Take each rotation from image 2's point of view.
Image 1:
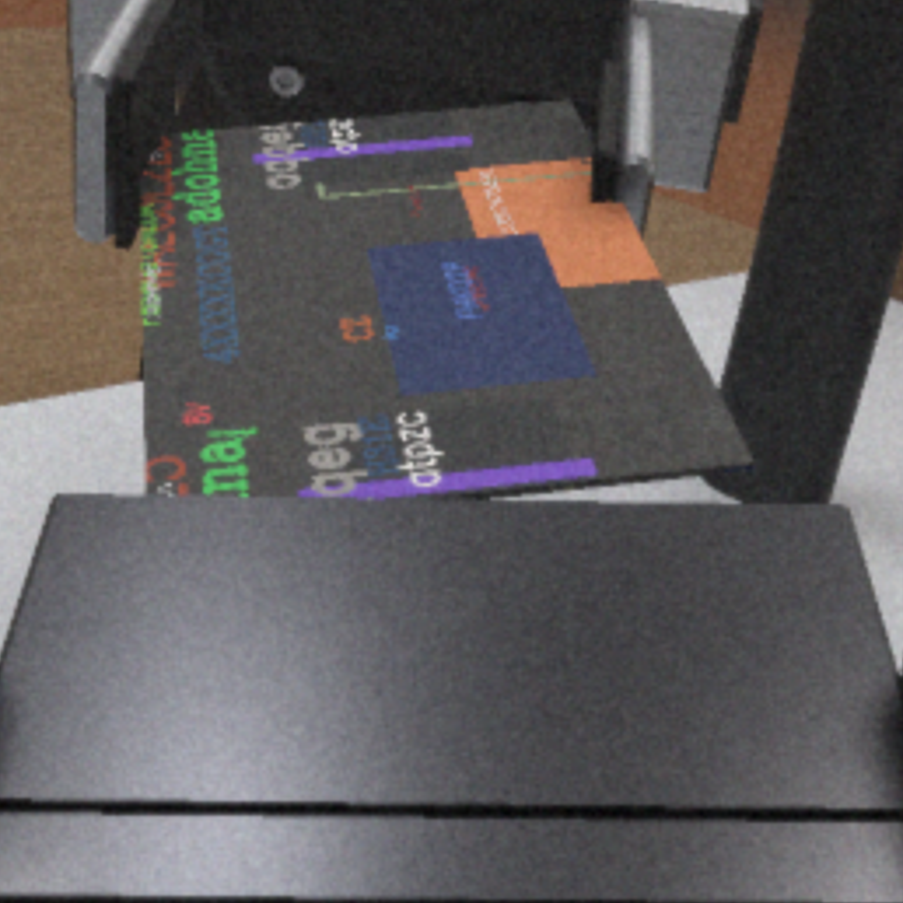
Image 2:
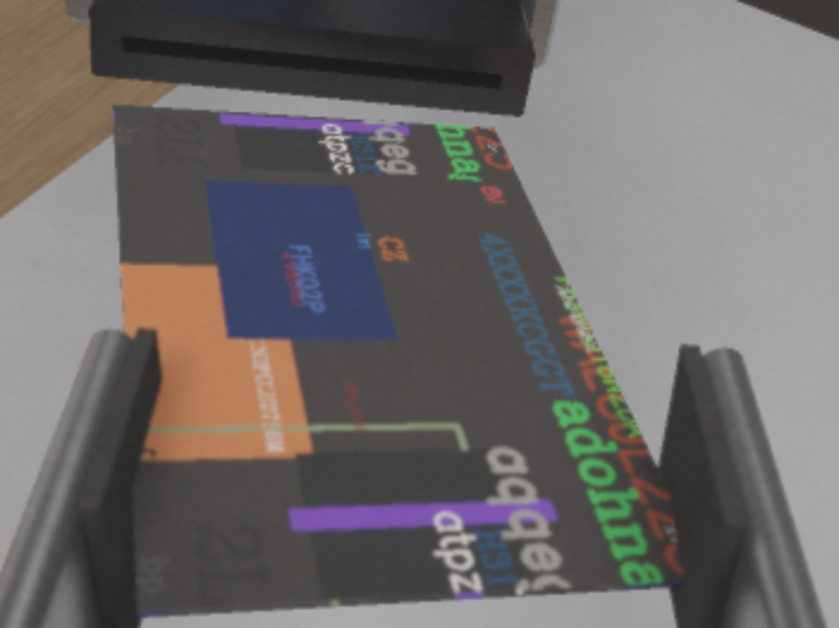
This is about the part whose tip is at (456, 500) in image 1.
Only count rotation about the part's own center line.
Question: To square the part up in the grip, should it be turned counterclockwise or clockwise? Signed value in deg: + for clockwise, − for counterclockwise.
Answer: -9

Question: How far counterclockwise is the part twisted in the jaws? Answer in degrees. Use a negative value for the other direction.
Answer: -9
